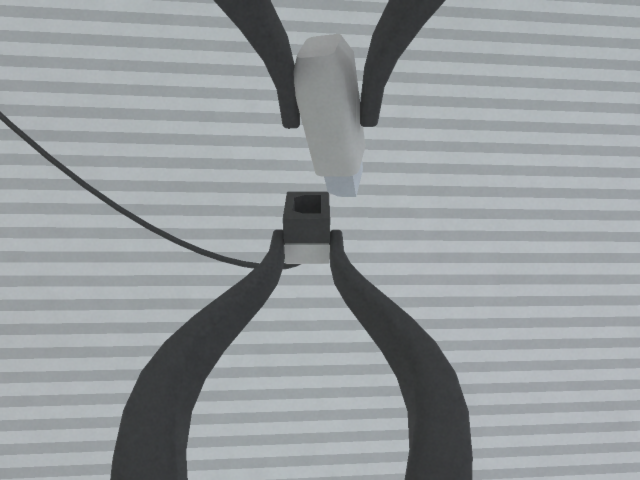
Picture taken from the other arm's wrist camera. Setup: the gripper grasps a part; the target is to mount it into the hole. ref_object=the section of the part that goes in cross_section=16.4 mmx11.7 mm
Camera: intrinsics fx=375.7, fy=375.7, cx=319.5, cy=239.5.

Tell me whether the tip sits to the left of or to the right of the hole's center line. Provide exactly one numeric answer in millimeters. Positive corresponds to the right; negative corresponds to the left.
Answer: 15.6
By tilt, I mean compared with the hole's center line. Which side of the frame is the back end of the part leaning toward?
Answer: Left
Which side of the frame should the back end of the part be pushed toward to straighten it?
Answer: Right
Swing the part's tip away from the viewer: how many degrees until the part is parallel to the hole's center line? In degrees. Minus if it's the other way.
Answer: -14.4
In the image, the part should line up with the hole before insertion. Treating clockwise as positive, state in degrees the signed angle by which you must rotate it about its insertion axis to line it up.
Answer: -14.9°
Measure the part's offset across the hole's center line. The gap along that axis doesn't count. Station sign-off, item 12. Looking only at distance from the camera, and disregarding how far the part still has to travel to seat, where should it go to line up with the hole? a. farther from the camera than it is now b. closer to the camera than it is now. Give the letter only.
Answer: a
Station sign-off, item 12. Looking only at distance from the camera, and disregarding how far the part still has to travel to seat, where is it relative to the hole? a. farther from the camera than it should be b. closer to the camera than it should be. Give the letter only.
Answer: b
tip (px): [345, 182]
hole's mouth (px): [307, 203]
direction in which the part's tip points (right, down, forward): [0.19, 0.65, 0.73]
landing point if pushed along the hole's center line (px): [343, 213]
